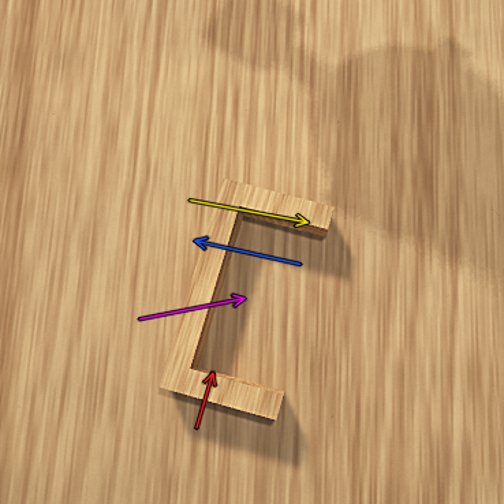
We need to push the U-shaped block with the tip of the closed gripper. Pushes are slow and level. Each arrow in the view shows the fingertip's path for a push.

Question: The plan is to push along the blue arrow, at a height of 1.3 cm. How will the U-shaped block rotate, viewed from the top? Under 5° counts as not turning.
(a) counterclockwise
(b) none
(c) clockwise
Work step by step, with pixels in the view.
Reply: The push goes from [300, 264] to [195, 240].
In the view, it goes mostly left.
The center of mass is at [232, 291].
The push's line passes above the center of mass.
Pushing left, above the center of mass, turns it counterclockwise.
Answer: a
